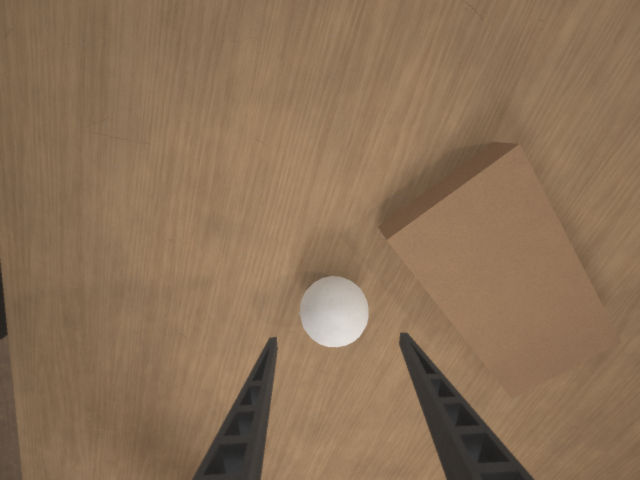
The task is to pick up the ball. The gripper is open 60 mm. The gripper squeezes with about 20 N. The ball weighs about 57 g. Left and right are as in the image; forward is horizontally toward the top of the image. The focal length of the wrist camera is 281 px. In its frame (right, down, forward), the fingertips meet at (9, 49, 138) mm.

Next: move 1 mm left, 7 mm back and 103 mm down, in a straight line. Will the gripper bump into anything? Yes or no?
No

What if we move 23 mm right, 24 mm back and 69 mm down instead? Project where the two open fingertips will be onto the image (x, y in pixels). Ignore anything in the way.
(320, 302) and (400, 299)

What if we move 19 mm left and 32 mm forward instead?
(230, 286) and (364, 282)

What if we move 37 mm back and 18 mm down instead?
(284, 371) and (384, 367)
